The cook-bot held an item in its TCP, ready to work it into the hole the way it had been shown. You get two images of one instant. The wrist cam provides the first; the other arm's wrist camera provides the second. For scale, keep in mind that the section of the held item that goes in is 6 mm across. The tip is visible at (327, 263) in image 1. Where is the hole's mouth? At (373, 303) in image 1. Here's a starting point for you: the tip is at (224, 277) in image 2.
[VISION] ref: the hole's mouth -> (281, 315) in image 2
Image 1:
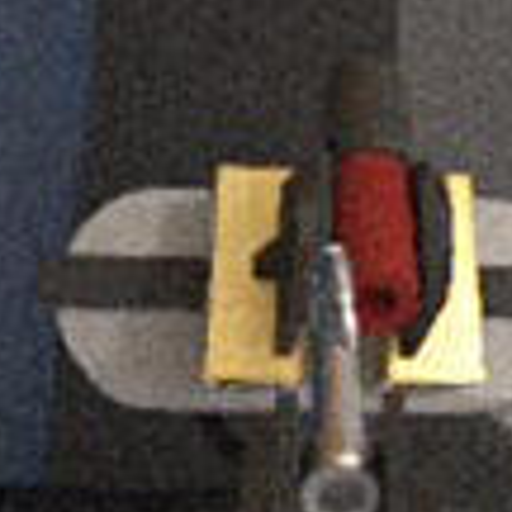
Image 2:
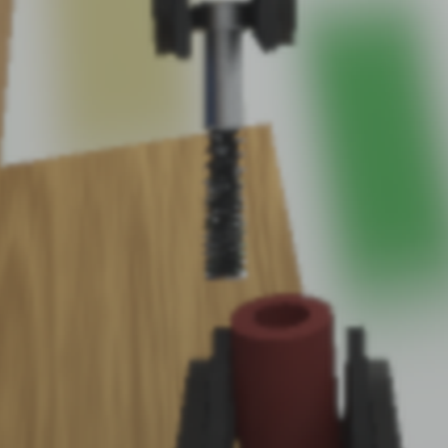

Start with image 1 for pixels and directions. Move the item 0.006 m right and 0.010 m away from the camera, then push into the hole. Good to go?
Not yet. Tilt the item's rear end 3.1° left and 11.4° away from the camera, pivoting on its tip. Then make that move, and guide it straight in.
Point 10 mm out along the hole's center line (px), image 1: (375, 367)
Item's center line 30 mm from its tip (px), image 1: (337, 447)
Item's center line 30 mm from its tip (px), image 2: (222, 44)
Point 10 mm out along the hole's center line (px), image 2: (276, 229)
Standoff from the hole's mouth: 0.001 m
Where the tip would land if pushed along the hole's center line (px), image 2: (225, 289)
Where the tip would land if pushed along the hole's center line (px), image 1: (327, 254)
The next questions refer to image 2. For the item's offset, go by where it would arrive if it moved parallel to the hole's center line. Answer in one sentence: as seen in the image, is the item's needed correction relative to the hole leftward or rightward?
Its needed correction is rightward.
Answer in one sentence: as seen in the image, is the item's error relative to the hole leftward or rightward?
Its error is leftward.
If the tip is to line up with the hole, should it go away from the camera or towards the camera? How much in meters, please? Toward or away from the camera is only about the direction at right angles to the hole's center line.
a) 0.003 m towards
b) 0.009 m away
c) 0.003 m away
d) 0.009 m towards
d
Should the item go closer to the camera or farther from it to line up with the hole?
Closer
